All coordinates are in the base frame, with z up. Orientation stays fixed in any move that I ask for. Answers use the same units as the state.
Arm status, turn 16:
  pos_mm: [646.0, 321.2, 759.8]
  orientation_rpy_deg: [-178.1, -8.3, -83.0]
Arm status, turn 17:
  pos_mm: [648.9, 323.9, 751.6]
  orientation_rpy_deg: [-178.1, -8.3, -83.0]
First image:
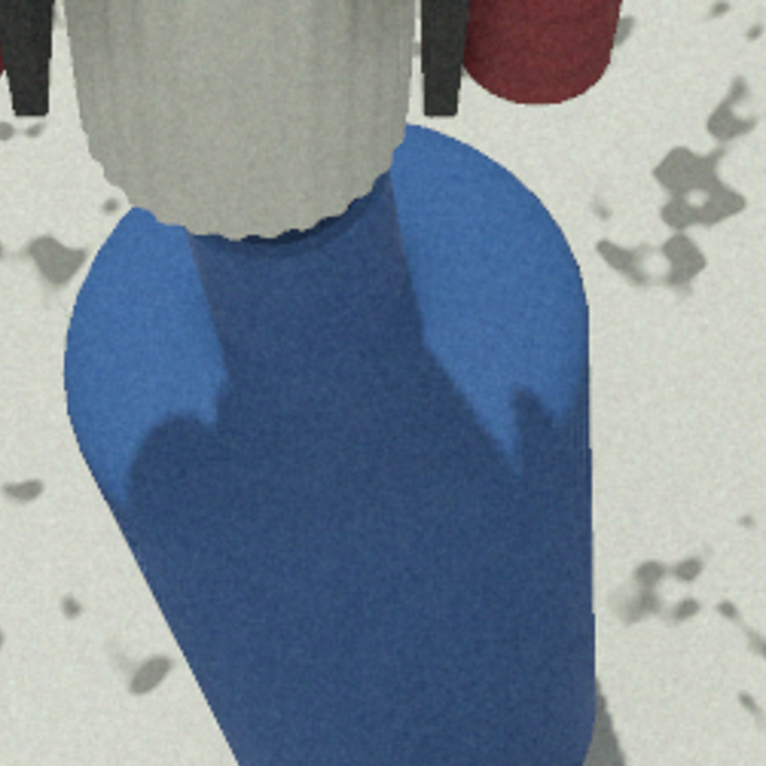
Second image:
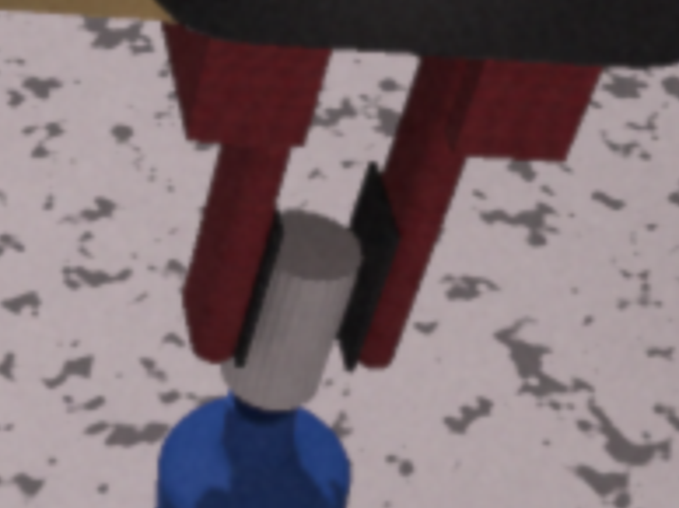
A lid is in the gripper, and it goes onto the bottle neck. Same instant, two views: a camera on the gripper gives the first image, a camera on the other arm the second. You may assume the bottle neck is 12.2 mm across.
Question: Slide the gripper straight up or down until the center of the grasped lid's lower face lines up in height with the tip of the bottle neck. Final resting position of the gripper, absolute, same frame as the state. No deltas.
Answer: [648.9, 323.9, 741.4]
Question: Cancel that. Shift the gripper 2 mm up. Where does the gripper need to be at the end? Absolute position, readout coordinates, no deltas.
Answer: [648.9, 323.9, 753.6]
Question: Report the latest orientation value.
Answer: [-178.1, -8.3, -83.0]
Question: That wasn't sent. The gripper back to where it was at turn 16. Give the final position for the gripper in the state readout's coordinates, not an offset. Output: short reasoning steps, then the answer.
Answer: Now at [648.9, 323.9, 751.6]
Move by [-2.9, -2.7, 8.2]
x: 648.9 - 2.9 = 646.0
y: 323.9 - 2.7 = 321.2
z: 751.6 + 8.2 = 759.8
Answer: [646.0, 321.2, 759.8]
